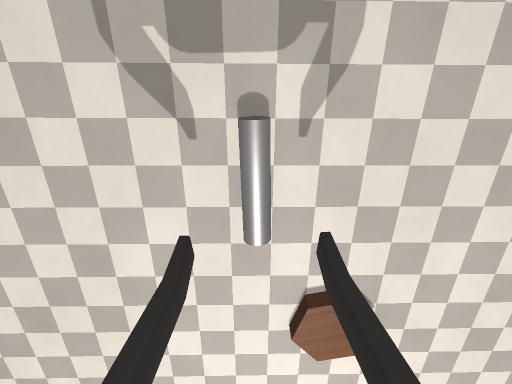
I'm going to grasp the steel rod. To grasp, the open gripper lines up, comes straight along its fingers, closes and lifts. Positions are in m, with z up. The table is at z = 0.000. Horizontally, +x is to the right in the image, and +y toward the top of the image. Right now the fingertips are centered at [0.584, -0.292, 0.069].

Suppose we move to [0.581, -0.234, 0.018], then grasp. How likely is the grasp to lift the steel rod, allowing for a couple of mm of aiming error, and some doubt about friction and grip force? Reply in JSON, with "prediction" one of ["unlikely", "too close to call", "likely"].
{"prediction": "unlikely"}

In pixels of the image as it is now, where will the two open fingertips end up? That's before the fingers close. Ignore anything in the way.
[195, 109] and [300, 106]

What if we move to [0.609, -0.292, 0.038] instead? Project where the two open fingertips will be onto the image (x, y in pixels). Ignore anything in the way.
[245, 215] and [346, 213]

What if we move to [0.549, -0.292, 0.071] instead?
[115, 249] and [243, 246]

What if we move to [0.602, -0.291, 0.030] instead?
[234, 208] and [331, 206]
